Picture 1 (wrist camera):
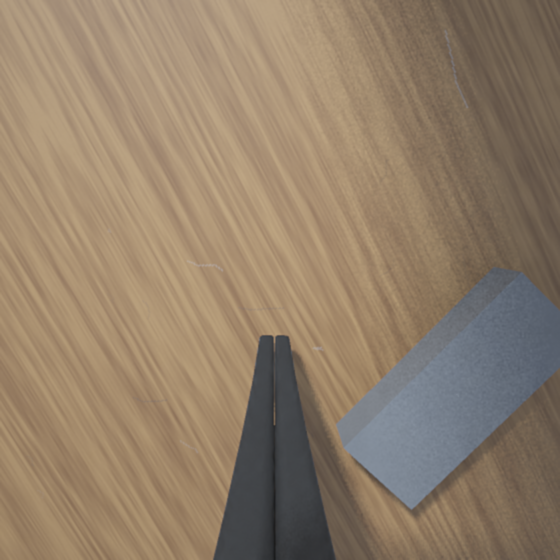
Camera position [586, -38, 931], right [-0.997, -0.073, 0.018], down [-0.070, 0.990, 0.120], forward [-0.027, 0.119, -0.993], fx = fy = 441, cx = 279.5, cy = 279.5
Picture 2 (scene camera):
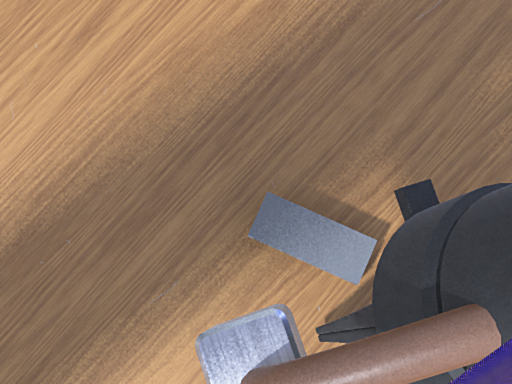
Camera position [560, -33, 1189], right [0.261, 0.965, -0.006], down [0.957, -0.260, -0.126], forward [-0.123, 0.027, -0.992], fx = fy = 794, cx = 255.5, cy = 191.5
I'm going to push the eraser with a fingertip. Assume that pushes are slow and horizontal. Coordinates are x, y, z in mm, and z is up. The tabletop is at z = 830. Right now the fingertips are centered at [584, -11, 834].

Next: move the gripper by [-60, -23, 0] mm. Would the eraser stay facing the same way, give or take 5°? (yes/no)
no

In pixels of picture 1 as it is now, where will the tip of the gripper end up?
[549, 269]

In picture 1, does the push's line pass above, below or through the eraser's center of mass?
Above it

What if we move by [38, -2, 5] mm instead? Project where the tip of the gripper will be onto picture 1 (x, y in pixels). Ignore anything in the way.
[94, 336]

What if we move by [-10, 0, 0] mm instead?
[318, 352]
